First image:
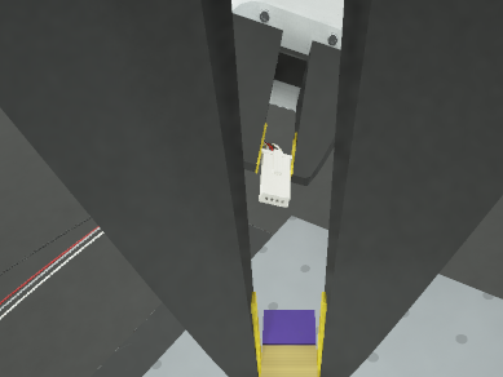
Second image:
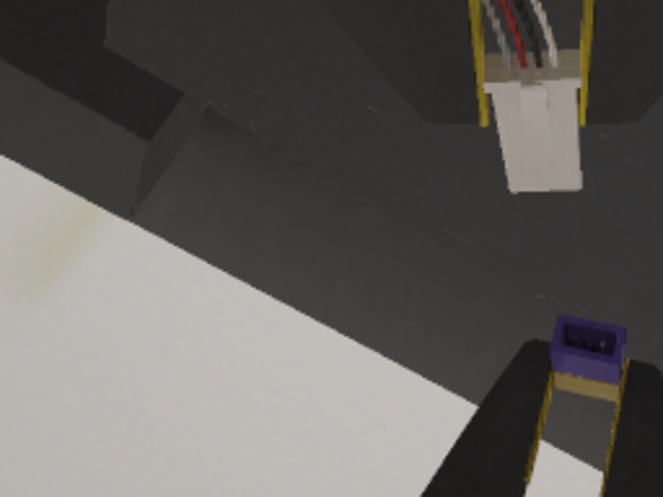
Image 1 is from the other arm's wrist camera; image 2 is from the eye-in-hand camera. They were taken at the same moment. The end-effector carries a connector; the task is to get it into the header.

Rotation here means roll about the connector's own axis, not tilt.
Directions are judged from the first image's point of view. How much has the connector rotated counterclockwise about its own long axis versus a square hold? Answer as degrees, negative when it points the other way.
0
